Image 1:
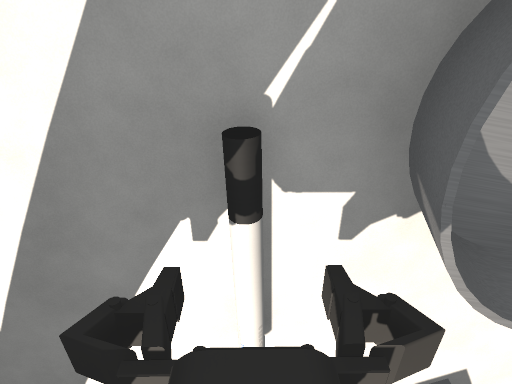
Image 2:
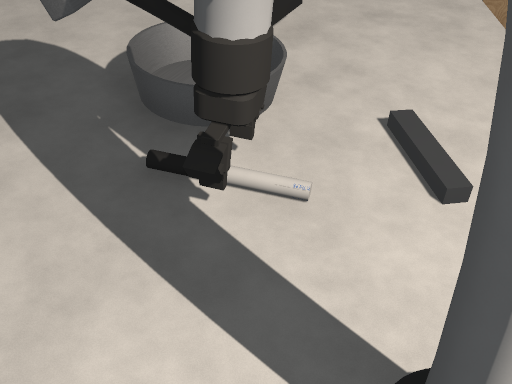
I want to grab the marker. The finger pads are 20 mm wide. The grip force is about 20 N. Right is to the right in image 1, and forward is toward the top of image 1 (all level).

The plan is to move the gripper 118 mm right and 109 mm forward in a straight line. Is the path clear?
No
